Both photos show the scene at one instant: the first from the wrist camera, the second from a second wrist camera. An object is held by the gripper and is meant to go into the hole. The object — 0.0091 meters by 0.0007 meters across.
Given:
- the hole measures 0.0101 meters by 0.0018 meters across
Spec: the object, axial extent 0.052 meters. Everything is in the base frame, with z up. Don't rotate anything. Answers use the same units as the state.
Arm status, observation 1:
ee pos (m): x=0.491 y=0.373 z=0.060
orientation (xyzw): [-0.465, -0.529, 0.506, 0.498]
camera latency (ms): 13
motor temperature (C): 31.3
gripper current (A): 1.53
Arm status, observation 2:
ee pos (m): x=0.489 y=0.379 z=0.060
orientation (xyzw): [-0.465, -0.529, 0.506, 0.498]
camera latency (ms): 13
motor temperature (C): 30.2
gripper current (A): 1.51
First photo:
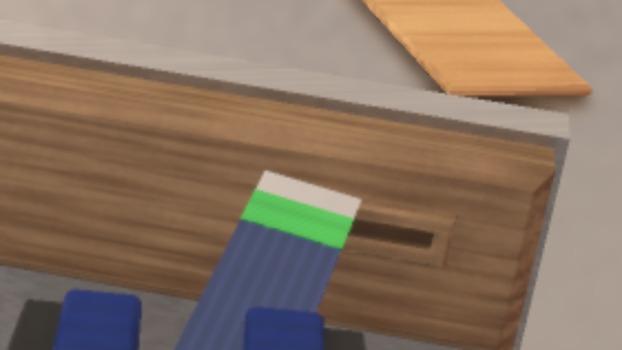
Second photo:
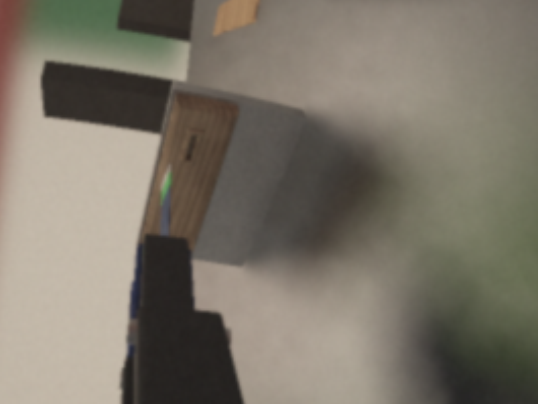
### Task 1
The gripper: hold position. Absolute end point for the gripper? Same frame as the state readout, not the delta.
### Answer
x=0.489 y=0.379 z=0.060
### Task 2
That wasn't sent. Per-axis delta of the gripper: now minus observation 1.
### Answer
x=-0.002 y=0.006 z=0.000
